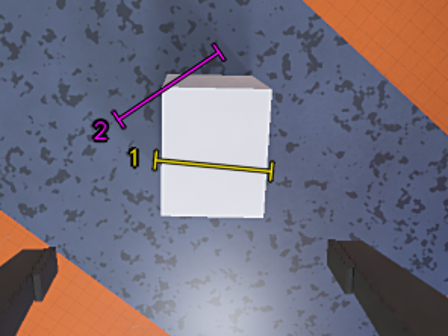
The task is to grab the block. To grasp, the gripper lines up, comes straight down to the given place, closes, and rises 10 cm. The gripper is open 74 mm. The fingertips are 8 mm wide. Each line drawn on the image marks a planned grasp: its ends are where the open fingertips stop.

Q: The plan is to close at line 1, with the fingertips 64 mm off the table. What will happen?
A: It's held firmly, and lifts cleanly.
